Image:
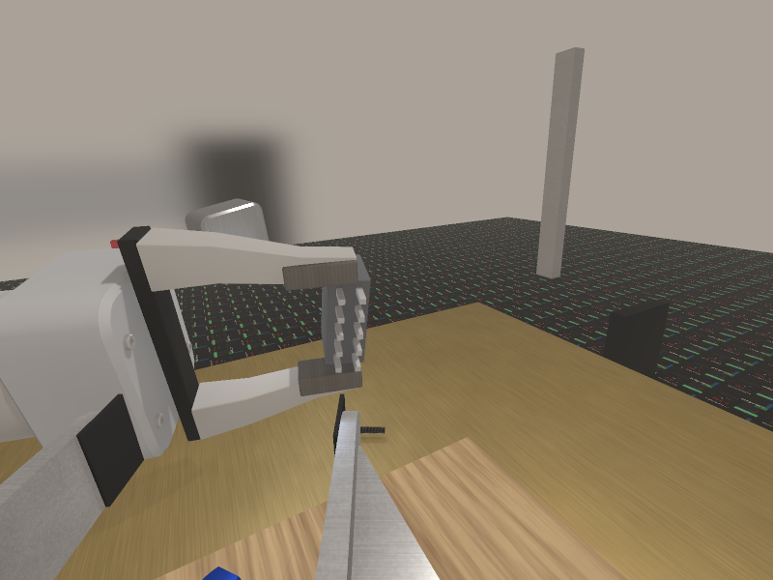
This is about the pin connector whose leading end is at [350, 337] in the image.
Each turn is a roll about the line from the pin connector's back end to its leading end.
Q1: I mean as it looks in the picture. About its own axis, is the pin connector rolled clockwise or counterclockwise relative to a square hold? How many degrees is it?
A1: 6° clockwise
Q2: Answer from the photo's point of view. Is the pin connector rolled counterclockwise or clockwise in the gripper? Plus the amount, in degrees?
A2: 6° clockwise
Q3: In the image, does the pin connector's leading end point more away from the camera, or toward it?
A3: Toward
